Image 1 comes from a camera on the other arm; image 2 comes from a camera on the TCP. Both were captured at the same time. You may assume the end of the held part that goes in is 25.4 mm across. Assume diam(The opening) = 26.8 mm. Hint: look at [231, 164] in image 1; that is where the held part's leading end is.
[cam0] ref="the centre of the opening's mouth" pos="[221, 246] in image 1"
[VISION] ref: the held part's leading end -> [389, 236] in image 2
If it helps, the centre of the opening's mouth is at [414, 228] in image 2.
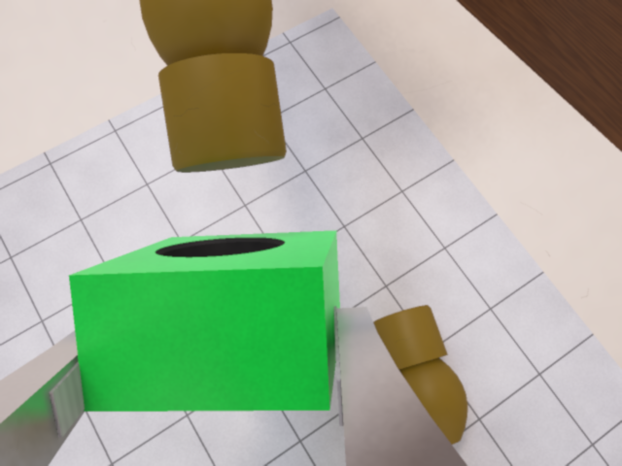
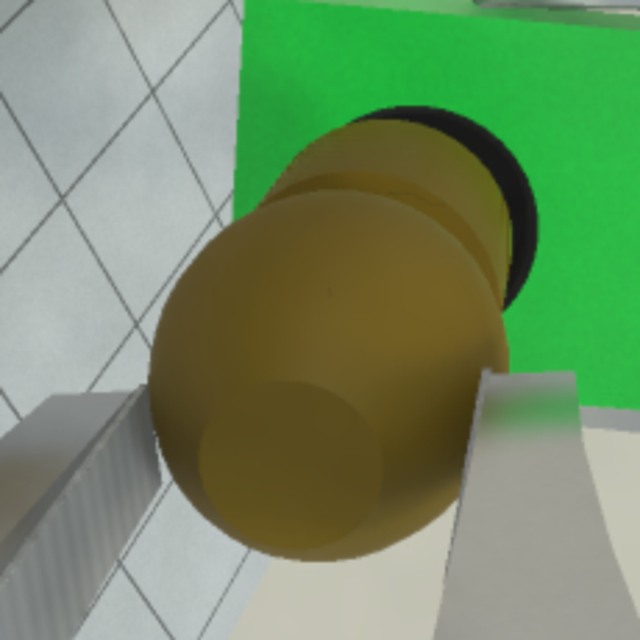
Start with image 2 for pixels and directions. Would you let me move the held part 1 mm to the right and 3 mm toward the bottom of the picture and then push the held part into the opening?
Not yet. Tilt the held part's back end 3° to the right and 5° toward the top of the picture, pivoting on its tip. Then make that move, and guide it straight in.
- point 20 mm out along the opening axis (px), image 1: [214, 156]
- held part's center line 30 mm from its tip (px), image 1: [210, 28]
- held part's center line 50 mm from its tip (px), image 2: [295, 455]
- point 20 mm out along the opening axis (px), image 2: [401, 272]
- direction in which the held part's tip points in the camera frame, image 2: [0.04, -0.26, 0.96]
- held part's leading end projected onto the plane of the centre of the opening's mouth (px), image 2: [402, 200]
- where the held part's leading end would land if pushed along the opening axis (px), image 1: [236, 244]
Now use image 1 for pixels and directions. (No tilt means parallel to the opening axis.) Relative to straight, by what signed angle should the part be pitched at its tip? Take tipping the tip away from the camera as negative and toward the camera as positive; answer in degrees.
-4°
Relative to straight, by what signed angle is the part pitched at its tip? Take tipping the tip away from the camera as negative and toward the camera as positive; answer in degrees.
+4°
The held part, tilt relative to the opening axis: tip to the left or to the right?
right
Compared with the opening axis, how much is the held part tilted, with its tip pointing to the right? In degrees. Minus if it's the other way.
4
